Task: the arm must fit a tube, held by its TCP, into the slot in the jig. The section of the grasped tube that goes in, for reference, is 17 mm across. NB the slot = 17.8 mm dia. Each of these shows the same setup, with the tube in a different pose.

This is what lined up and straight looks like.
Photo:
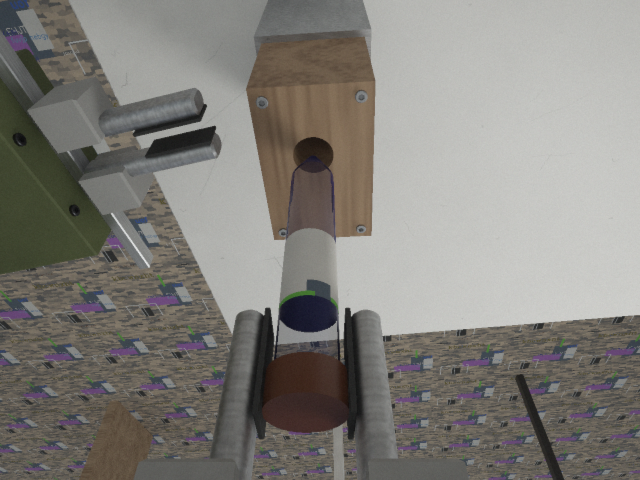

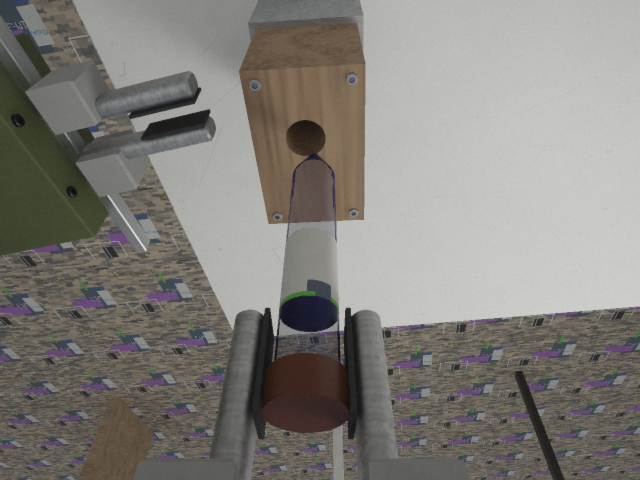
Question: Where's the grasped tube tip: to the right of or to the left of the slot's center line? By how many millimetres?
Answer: 4 mm right

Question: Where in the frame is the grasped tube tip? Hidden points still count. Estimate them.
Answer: [314, 157]

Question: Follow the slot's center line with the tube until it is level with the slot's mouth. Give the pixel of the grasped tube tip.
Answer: [314, 143]

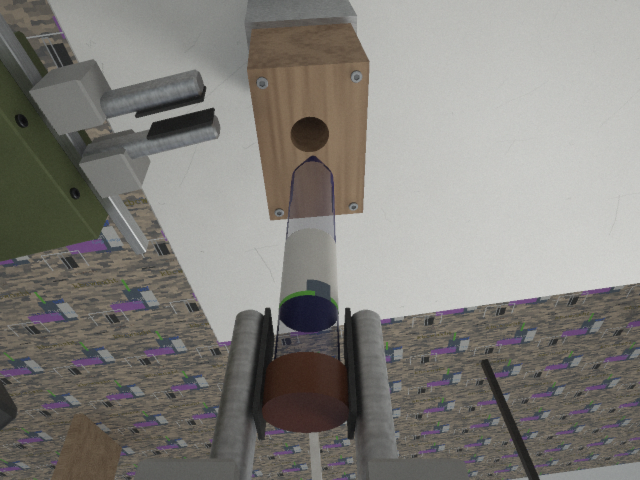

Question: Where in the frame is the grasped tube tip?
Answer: [313, 159]

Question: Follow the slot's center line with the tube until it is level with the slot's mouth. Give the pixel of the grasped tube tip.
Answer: [310, 139]
